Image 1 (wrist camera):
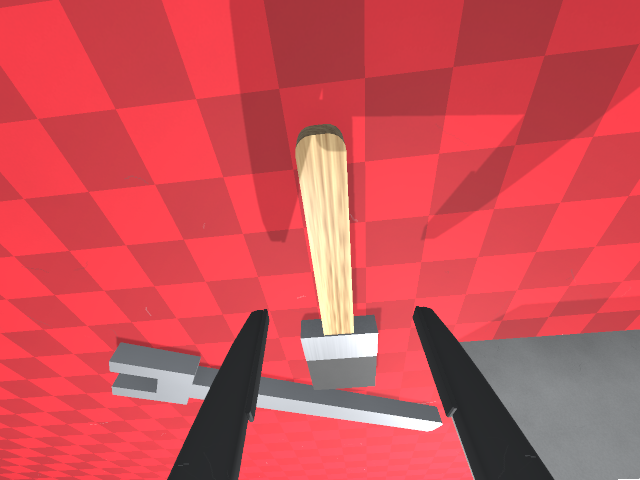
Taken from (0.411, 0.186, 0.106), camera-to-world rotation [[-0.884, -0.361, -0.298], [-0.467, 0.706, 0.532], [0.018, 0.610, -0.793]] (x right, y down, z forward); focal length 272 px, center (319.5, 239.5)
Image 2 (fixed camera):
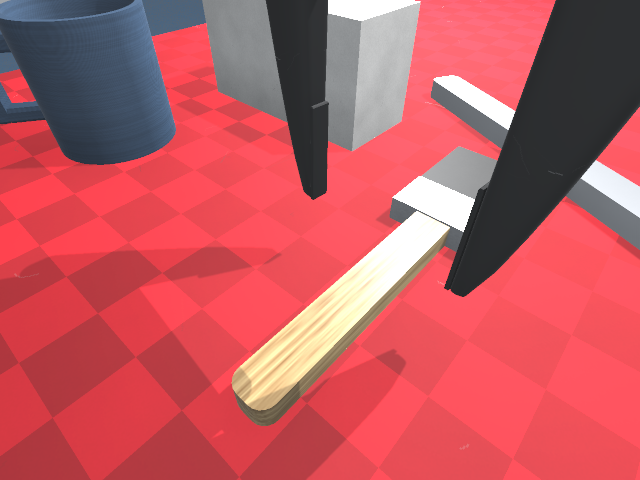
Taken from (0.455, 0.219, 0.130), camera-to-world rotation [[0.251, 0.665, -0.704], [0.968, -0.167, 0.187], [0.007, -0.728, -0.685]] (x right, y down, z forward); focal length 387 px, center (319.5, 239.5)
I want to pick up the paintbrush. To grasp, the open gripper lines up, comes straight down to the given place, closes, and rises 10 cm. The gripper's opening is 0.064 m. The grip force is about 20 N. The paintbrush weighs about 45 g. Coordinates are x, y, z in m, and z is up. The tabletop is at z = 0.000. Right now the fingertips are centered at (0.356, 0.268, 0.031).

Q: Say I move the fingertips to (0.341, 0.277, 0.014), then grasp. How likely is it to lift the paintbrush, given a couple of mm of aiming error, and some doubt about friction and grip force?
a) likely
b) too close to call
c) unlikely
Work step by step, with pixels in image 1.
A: Open fingertips: (293, 304) and (414, 302)
Their height above the table: 0.014 m
Way in: clear.
Between the pads: nothing. They close 0.002 m short of it.
Answer: c
